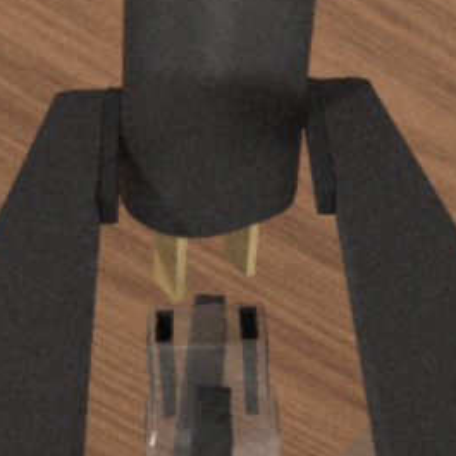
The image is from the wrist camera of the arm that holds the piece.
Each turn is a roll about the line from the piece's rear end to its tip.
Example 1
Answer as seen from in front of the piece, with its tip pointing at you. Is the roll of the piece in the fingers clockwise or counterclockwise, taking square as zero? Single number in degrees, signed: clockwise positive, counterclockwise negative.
32
